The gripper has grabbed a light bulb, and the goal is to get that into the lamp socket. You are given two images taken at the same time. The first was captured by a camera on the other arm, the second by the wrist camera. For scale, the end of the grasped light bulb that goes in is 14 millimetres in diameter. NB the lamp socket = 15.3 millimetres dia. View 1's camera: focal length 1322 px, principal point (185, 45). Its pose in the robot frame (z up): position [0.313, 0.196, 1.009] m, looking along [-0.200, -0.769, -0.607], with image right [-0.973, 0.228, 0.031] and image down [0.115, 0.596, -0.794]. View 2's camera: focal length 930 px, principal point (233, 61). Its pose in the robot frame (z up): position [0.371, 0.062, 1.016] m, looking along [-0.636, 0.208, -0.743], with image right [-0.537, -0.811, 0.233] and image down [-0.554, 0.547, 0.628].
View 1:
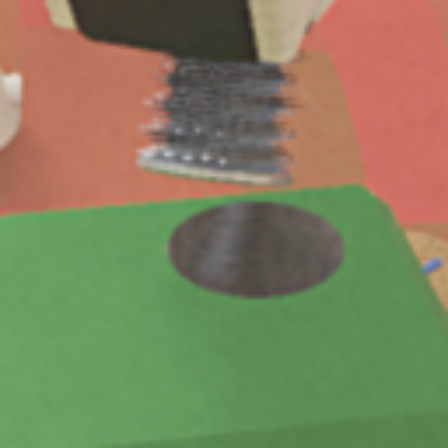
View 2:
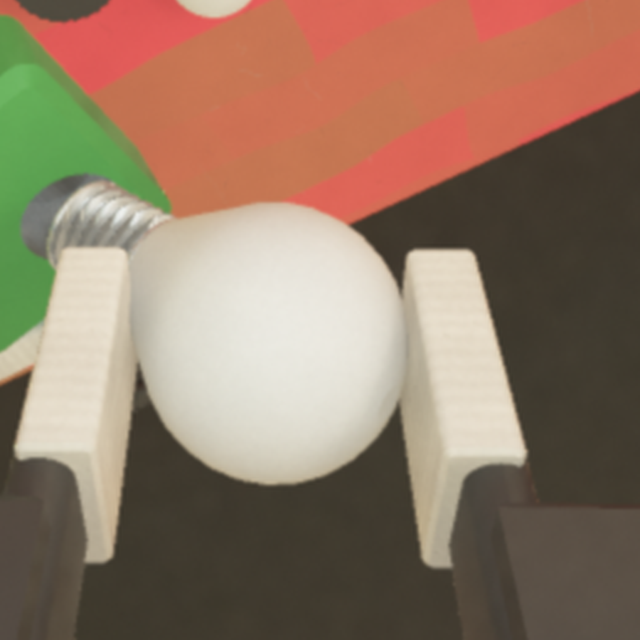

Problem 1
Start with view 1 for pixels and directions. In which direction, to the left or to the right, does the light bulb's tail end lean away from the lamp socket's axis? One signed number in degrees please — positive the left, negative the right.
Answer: -7.2

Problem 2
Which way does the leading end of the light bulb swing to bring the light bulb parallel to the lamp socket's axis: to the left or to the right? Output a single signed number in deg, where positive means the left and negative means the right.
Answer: -7.2

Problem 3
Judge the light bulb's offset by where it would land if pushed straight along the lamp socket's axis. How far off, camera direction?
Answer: 1 mm too far from the camera.

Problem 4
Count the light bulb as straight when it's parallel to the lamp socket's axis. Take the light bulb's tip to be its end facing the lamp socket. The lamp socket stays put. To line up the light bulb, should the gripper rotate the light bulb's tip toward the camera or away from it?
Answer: Rotate the tip 25.4° away from the camera.

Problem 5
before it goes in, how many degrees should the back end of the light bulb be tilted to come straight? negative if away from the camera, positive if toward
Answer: +25.4°
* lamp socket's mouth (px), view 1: (255, 246)
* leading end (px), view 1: (215, 175)
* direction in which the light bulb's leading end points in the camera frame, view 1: [-0.12, 0.99, -0.02]
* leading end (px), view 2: (83, 226)
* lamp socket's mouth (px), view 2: (73, 218)
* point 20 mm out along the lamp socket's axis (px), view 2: (119, 315)
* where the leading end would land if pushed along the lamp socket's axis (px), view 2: (70, 198)
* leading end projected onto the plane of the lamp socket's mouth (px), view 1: (216, 239)
